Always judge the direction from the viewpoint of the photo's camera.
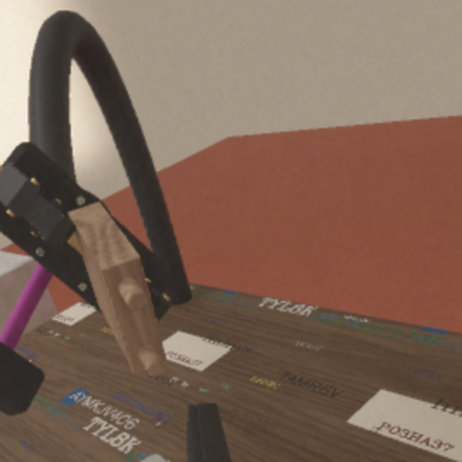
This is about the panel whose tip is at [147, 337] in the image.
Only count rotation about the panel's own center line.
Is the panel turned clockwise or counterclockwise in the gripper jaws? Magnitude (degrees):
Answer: 31° clockwise
